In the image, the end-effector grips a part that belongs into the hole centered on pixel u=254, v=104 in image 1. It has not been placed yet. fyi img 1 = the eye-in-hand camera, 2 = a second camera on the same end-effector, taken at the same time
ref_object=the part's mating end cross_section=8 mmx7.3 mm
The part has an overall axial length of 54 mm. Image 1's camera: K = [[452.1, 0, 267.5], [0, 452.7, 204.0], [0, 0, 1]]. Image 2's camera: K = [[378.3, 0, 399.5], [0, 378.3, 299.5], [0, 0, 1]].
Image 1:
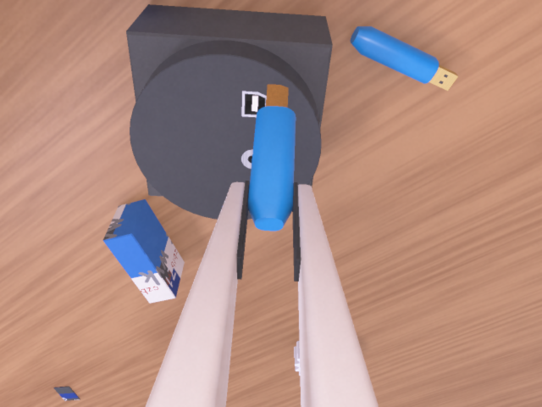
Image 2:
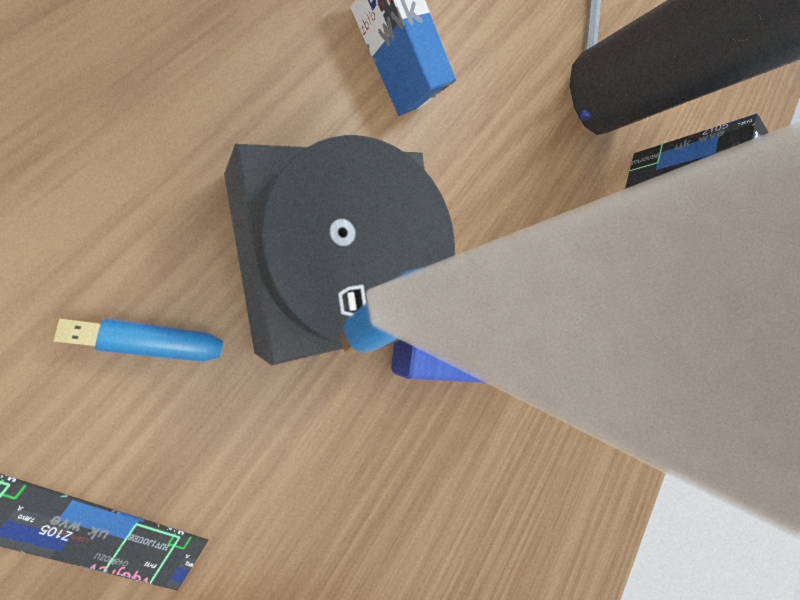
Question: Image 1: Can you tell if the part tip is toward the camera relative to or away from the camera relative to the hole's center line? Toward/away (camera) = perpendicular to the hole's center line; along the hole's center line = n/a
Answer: toward

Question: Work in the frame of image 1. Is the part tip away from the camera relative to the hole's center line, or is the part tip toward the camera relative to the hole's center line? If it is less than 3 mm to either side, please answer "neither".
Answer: toward

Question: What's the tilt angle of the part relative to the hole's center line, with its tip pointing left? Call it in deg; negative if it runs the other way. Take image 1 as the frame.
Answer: -0.7

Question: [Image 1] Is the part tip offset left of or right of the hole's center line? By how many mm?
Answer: right, 8 mm

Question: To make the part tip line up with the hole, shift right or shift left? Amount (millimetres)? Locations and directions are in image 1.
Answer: left, 8 mm

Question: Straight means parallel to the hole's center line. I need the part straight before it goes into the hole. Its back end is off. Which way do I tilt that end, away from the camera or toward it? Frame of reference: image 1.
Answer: Toward the camera.

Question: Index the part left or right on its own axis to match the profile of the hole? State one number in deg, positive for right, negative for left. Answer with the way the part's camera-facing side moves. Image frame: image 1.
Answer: 1.8
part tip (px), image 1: (277, 92)
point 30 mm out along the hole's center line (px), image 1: (250, 144)
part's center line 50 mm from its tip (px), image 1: (269, 214)
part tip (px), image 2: (351, 341)
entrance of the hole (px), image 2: (352, 301)
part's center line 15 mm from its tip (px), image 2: (369, 329)
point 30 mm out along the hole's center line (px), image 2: (392, 301)
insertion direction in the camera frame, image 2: [-0.50, 0.00, 0.86]
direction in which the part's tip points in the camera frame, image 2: [-0.45, 0.32, 0.84]
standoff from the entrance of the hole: 14 mm
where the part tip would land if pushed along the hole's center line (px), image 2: (336, 337)
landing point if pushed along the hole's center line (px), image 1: (278, 76)

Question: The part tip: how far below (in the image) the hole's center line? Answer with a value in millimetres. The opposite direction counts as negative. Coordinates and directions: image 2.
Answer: 14

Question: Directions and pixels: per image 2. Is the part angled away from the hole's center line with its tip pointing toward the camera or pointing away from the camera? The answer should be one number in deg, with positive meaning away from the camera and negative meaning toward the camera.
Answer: 4.5

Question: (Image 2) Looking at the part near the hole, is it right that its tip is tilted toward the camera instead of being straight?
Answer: No
